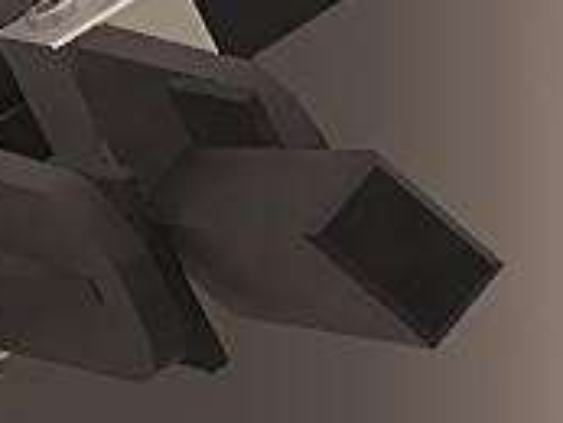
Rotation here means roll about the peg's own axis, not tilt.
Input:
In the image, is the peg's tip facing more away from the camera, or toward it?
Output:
toward
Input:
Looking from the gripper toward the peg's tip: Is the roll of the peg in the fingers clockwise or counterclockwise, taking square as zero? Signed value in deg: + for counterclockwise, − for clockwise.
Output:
-18.7
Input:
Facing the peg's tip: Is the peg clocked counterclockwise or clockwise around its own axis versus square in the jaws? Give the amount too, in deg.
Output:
18.7° counterclockwise
